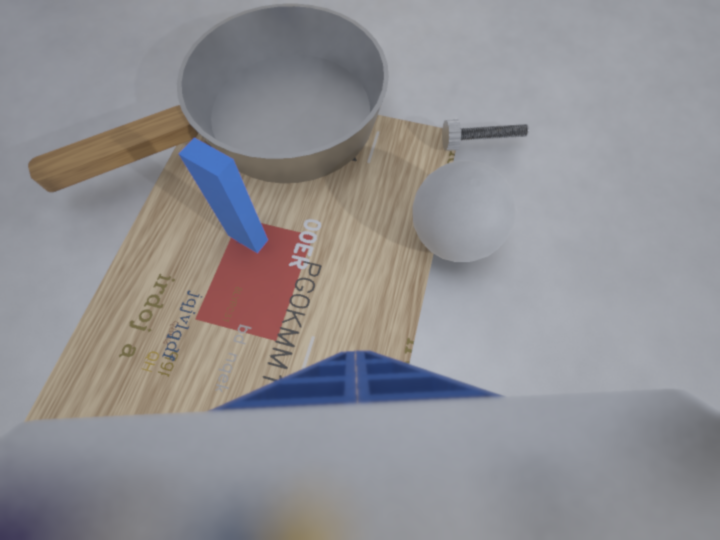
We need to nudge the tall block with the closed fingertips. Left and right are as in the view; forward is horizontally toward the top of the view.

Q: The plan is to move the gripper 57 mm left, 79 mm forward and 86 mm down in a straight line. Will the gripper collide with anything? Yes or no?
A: No
